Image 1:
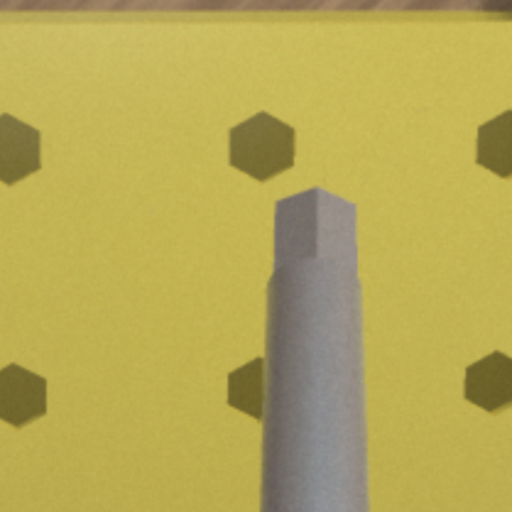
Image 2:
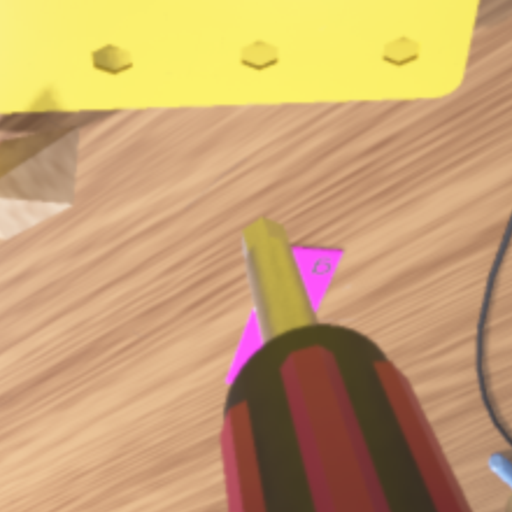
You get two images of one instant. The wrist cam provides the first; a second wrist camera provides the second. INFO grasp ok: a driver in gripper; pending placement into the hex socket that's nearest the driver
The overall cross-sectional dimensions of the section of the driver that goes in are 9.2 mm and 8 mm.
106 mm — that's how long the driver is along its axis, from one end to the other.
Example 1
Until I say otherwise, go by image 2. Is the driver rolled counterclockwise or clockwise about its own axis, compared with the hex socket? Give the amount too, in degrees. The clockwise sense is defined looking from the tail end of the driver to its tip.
0°
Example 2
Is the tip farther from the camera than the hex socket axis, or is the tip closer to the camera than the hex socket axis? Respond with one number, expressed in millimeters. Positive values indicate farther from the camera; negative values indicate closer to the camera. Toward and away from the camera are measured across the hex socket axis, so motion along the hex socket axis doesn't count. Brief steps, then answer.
Image 2: tip at (263, 237), hex socket at (259, 55)
Image 1: tip at (314, 214), hex socket at (262, 147)
Let g be the gap along the axis, d the offset away from image 2's camera, and s the offset to the right in image 2
s ≈ -0.2 mm
In image 2 it looks 35.0 mm out along the axis: 0.71 g + 0.71 d = 35.0
In image 1 it looks 8.4 mm out along the axis: 0.24 g - 0.87 d - 0.44 s = 8.4
Solving: g = 46.1 mm, d = 3.2 mm
Final answer: +3.2
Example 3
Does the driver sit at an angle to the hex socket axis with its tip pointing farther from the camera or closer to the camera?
Farther
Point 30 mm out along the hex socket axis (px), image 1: (291, 204)
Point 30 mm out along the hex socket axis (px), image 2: (262, 159)
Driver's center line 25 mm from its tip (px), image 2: (282, 303)
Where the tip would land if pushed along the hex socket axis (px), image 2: (258, 65)
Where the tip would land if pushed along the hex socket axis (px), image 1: (263, 124)
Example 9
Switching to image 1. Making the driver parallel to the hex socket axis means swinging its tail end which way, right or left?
Right
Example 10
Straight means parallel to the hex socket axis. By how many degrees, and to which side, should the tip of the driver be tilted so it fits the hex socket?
7° to the left
